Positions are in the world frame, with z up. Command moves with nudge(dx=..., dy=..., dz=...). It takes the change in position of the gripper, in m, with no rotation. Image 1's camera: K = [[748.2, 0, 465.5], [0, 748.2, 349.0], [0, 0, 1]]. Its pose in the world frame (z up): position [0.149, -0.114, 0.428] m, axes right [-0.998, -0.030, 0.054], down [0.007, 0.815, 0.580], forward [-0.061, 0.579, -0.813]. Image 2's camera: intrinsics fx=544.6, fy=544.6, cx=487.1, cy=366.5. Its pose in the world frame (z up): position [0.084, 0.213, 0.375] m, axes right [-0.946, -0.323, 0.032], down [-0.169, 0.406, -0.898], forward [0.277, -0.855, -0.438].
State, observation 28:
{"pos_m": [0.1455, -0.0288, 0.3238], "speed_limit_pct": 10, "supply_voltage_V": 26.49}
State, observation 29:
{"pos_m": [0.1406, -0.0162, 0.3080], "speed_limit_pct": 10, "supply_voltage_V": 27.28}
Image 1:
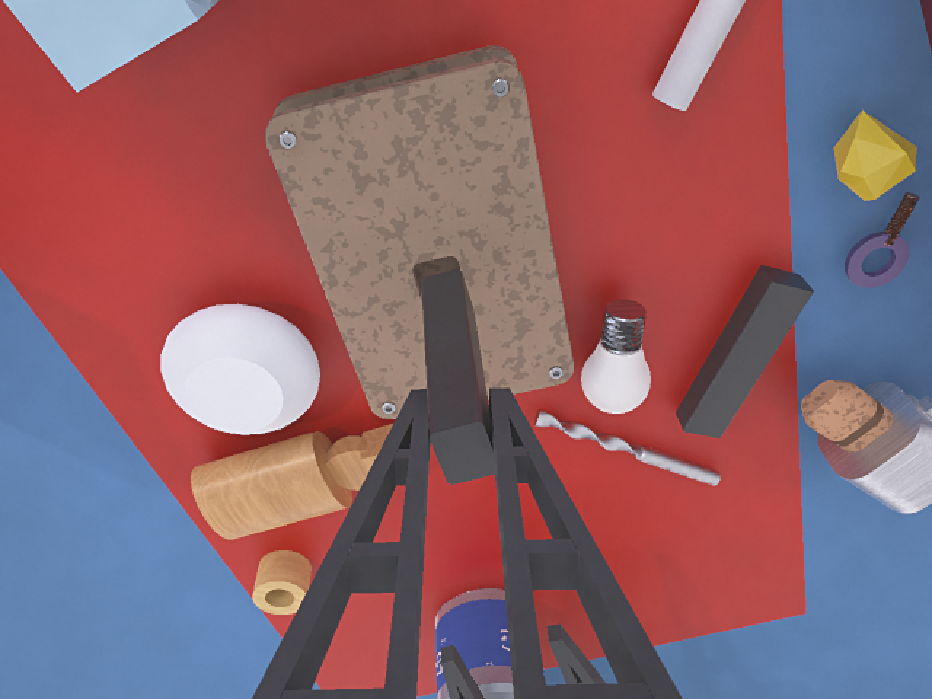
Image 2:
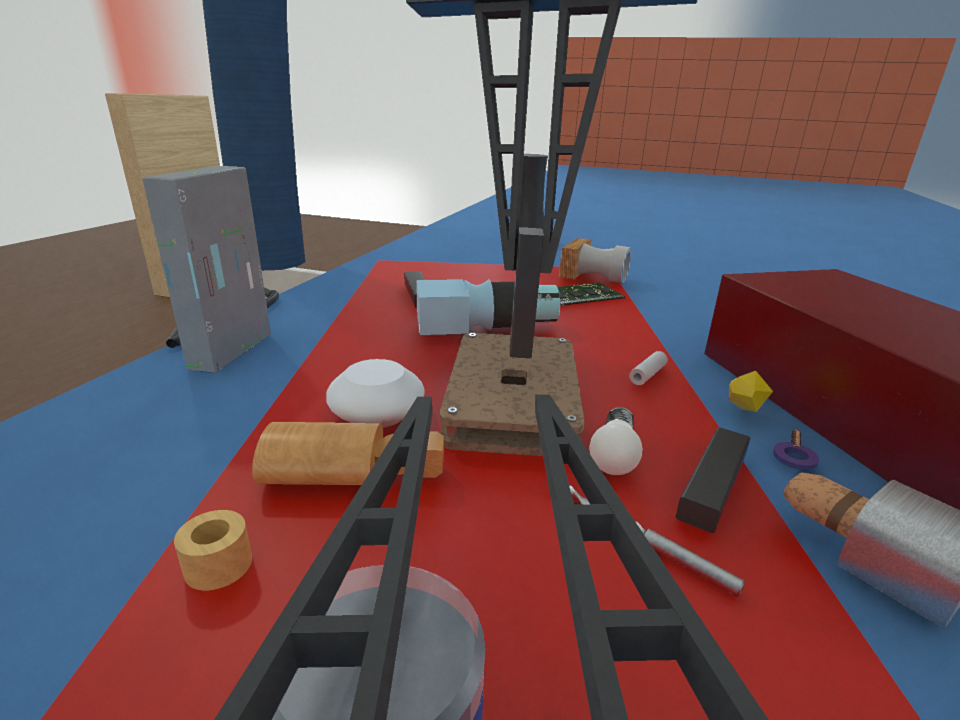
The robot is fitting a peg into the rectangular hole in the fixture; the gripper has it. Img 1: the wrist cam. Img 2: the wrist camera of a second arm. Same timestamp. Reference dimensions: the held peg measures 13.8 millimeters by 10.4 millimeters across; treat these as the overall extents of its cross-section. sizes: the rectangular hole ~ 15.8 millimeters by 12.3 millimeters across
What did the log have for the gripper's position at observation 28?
[0.1455, -0.0288, 0.3238]
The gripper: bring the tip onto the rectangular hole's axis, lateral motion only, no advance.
nudge(dx=0.0015, dy=0.0038, dz=0.0000)
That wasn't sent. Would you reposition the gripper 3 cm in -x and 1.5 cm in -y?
nudge(dx=-0.0300, dy=-0.0150, dz=0.0000)
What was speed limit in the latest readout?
10%
